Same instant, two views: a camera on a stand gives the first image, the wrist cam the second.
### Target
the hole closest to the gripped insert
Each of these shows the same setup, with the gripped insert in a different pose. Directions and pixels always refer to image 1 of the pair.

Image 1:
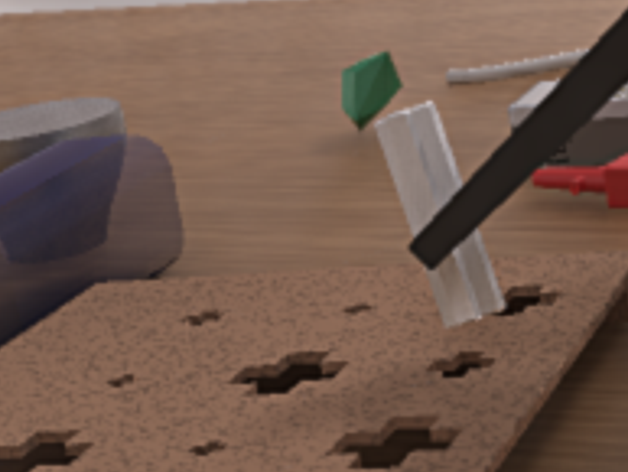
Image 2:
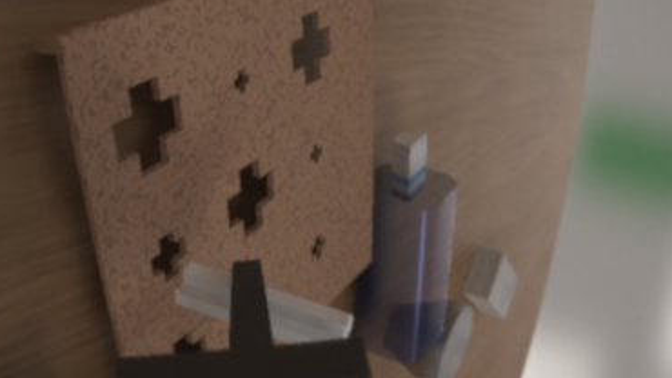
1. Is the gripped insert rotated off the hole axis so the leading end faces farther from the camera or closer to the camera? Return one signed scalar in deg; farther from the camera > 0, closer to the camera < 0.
-16
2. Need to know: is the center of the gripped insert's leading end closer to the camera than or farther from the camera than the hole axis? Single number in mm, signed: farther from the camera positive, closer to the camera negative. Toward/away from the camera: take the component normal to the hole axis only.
1.9
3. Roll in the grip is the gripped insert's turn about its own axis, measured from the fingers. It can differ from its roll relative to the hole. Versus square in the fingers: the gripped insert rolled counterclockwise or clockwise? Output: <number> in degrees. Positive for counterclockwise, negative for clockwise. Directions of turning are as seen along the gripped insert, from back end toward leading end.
6
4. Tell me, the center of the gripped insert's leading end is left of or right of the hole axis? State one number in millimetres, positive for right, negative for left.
4.0
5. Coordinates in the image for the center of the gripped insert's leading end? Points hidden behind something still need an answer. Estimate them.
(476, 319)
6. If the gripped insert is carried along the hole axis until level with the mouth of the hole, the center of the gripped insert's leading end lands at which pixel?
(482, 356)

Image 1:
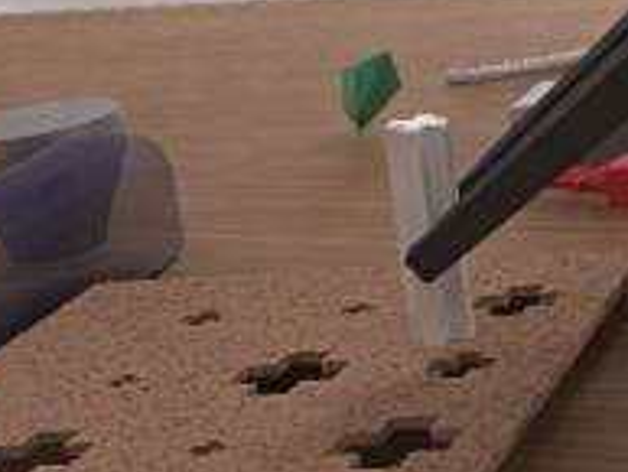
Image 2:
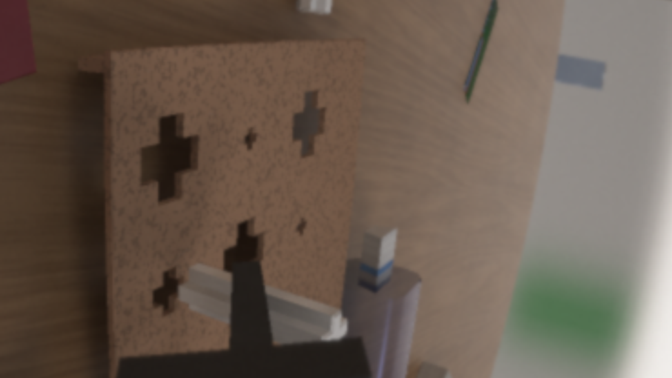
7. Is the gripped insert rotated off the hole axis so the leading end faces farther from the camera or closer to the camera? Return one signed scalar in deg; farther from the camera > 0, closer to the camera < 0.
1
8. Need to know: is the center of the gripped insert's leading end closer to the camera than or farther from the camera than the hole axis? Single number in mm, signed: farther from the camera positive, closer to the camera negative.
-2.6
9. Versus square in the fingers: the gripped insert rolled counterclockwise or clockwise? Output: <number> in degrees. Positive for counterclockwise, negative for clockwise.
-13
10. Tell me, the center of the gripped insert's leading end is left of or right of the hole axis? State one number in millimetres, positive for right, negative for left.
-2.2
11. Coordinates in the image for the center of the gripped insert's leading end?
(443, 338)
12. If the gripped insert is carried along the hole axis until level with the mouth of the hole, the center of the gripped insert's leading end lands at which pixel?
(449, 371)

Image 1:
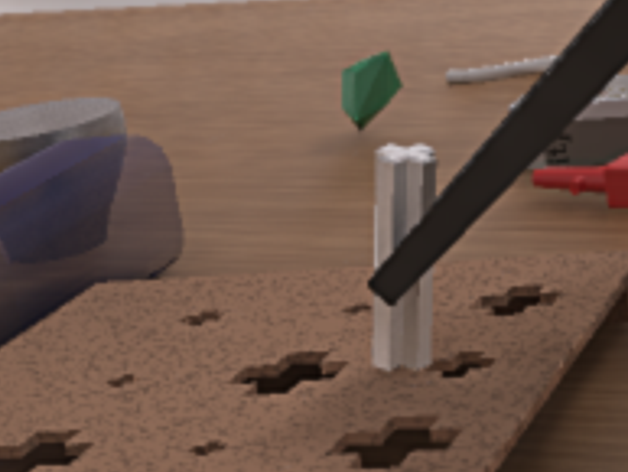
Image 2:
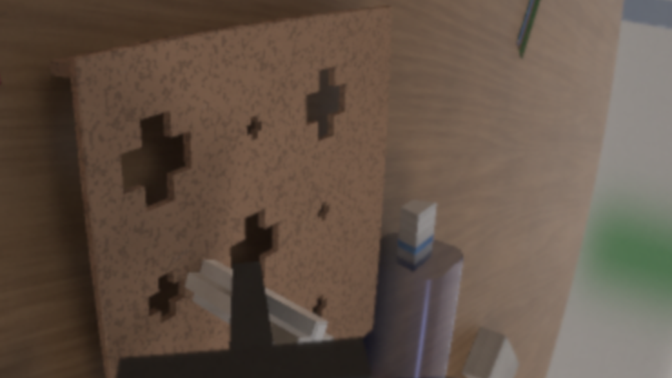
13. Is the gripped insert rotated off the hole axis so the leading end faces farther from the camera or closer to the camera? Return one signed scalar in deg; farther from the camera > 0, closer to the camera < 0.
5
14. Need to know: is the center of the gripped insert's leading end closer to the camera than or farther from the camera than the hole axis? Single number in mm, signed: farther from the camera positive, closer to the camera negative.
3.9
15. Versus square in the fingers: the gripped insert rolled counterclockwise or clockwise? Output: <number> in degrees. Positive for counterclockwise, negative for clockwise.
-29
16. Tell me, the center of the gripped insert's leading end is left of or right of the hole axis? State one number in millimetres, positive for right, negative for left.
-10.2
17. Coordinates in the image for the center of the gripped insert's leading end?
(400, 362)
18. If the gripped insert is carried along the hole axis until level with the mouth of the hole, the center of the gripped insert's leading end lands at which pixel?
(402, 367)

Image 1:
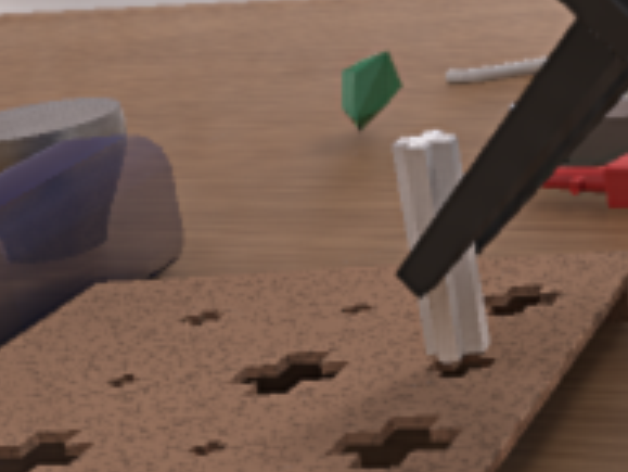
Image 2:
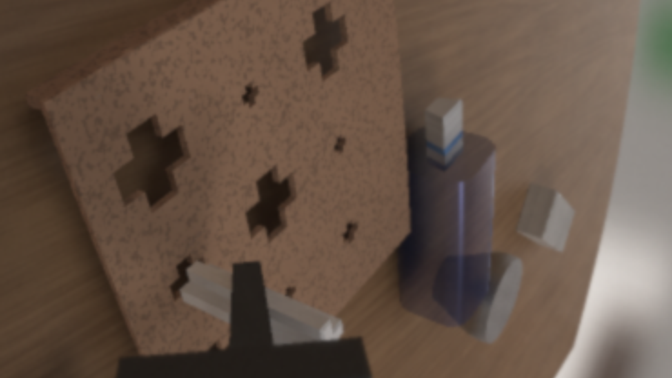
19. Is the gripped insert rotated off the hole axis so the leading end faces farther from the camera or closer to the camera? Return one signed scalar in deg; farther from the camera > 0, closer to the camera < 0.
0
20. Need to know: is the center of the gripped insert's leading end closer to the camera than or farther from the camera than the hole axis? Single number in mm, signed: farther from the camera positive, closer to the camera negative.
-0.5
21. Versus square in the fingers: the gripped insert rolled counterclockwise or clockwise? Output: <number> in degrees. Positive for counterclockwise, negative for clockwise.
9
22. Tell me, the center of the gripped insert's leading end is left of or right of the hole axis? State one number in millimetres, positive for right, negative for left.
0.1
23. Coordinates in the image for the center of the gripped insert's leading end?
(459, 352)
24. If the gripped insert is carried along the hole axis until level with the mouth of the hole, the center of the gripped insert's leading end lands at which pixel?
(461, 365)
